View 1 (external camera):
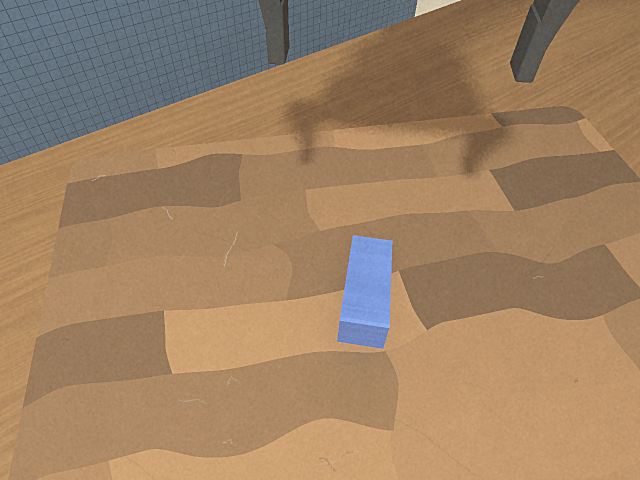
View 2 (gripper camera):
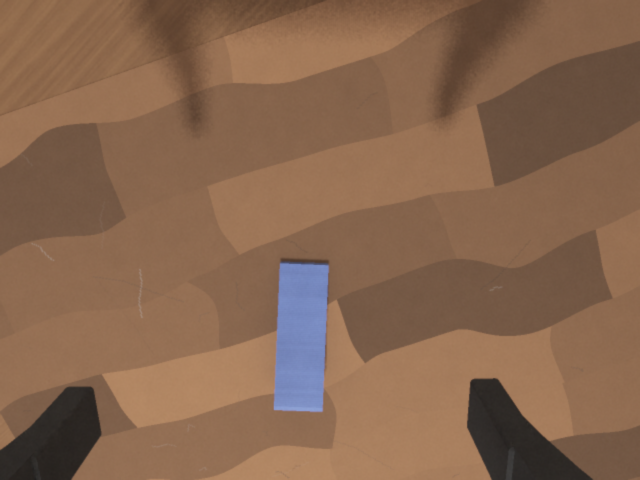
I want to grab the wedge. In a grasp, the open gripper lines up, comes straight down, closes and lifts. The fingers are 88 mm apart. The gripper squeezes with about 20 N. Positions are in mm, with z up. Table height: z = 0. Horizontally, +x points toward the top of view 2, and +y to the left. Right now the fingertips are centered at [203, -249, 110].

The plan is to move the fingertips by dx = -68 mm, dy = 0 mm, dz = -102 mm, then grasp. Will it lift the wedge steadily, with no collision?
Yes
